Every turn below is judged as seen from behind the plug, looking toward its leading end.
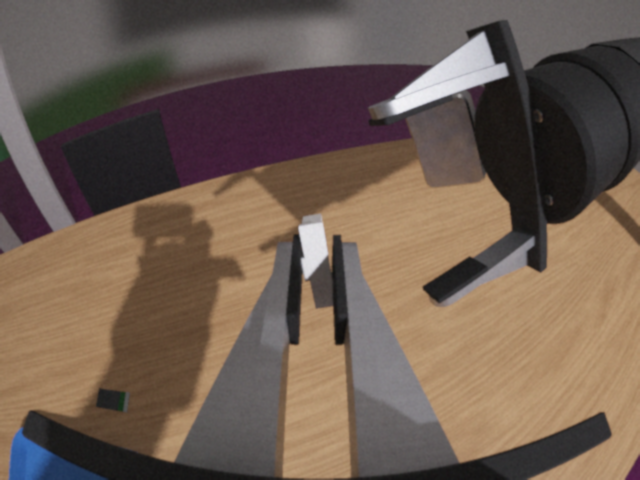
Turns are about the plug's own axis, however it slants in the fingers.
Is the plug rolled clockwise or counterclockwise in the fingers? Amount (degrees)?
counterclockwise, 10°
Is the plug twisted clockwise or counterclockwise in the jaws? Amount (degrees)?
counterclockwise, 10°
